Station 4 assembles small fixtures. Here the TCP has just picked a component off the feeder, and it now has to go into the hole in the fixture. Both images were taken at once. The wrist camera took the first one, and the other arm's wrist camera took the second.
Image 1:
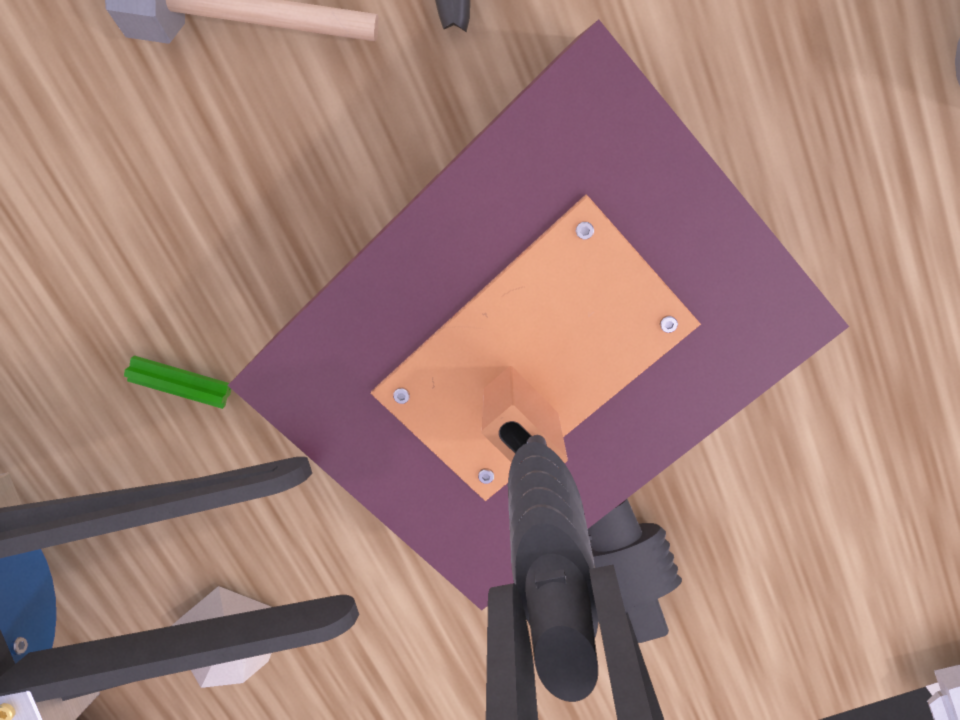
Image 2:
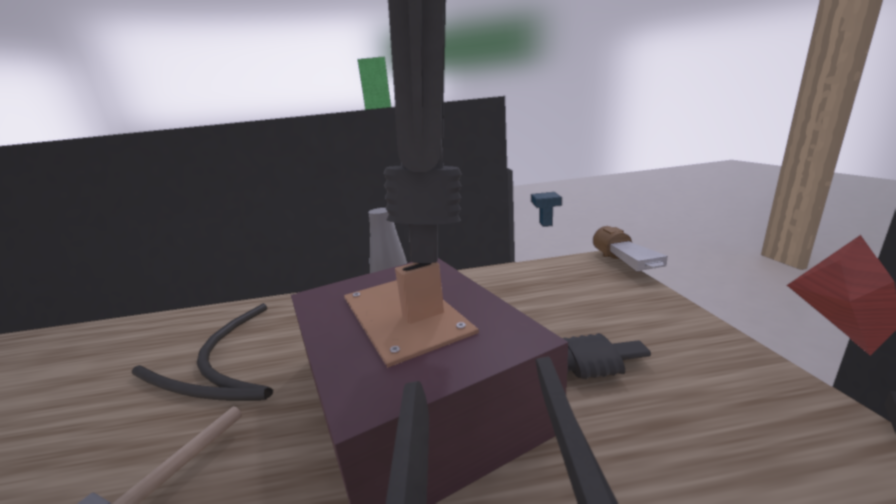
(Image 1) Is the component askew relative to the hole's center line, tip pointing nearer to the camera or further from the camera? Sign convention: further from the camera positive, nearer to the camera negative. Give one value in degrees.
-5
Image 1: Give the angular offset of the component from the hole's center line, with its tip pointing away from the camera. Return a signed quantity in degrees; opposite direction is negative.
-5
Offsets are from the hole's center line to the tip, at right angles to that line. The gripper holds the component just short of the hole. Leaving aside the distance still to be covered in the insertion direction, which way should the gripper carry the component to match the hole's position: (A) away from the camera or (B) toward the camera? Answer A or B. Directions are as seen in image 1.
B
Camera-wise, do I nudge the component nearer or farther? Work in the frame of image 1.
nearer
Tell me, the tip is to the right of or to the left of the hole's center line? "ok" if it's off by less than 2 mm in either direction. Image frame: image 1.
right
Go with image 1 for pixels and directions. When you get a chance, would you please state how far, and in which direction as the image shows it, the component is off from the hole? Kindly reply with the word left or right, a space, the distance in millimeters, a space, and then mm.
right 3.1 mm
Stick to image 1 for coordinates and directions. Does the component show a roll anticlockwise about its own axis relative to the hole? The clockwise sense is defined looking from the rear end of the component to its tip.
no
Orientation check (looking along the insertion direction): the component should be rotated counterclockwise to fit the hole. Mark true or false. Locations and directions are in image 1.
True
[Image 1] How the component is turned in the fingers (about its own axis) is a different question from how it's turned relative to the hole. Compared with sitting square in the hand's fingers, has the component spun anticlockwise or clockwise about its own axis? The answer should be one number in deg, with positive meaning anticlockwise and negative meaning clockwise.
0
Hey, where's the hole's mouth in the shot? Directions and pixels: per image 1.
(524, 446)
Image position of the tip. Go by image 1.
(540, 457)
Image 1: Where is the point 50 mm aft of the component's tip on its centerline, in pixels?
(563, 637)
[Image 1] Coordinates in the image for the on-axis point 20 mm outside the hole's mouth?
(528, 493)
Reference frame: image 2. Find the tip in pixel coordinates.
(424, 261)
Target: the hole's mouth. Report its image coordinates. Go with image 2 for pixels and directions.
(417, 266)
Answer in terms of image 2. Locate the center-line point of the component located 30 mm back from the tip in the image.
(422, 194)
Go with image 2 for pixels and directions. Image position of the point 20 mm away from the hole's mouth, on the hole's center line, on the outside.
(411, 222)
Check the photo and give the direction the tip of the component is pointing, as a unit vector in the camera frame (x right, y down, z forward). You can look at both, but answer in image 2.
[0.00, 0.93, 0.38]
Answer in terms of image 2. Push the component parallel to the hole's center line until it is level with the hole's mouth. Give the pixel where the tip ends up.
(424, 263)
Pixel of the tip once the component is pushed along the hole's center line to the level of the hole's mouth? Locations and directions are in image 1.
(540, 455)
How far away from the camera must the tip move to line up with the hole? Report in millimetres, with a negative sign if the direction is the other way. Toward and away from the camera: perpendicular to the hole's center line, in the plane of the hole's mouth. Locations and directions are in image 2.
-2.3
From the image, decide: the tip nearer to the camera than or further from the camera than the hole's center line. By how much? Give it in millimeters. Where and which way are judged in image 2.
further, 2.3 mm
